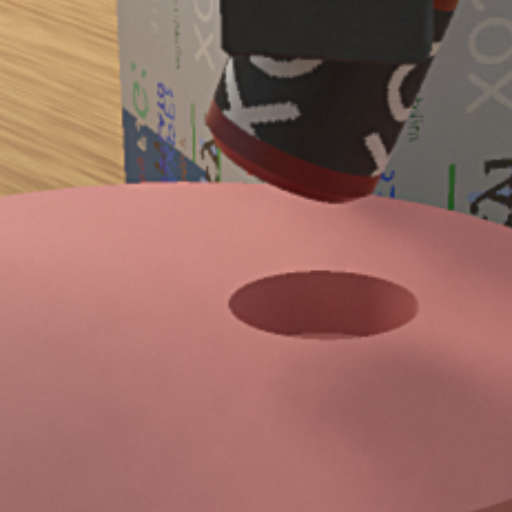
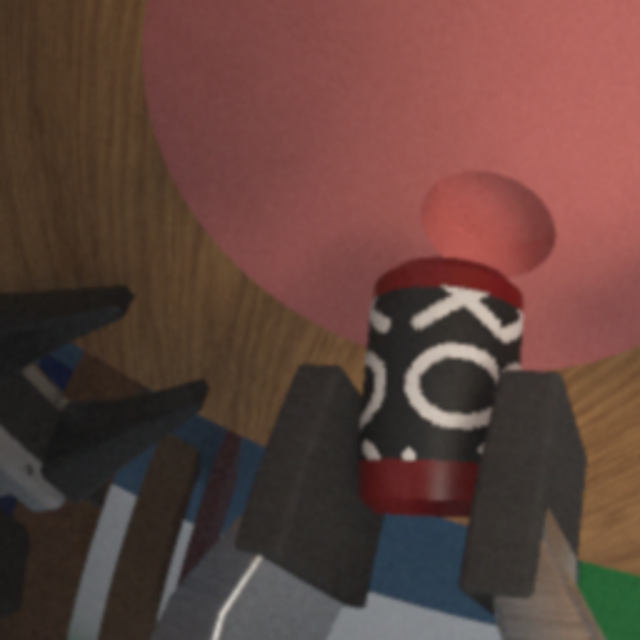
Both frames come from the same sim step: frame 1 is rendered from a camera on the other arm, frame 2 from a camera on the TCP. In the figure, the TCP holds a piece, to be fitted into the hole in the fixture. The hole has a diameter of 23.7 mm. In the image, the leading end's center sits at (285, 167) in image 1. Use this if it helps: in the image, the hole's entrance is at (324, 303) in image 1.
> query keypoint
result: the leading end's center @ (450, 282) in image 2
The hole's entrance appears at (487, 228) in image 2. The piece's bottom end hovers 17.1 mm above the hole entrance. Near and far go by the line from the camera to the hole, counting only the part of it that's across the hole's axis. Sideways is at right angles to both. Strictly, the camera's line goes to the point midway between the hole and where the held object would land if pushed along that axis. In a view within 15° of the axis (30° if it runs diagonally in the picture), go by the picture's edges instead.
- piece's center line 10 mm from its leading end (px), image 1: (316, 92)
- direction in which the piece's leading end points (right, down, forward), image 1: [-0.42, 0.82, 0.38]
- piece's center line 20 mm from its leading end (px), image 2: (440, 423)
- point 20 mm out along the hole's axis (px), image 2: (455, 320)
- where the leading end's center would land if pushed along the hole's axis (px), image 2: (480, 205)
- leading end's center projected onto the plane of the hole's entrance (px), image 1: (285, 300)
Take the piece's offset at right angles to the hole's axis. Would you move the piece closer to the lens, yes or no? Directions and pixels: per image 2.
No
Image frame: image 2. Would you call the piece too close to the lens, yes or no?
Yes
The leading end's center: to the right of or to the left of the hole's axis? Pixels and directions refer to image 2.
left
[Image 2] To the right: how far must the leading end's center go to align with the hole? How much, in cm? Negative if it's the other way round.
0.25
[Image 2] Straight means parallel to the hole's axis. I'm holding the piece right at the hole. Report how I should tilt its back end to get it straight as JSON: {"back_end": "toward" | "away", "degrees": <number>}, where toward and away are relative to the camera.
{"back_end": "toward", "degrees": 18}
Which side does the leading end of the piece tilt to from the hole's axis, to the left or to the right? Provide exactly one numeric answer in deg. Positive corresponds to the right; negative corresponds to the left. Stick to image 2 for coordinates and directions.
-13
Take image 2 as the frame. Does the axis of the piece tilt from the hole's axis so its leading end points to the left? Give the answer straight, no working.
yes
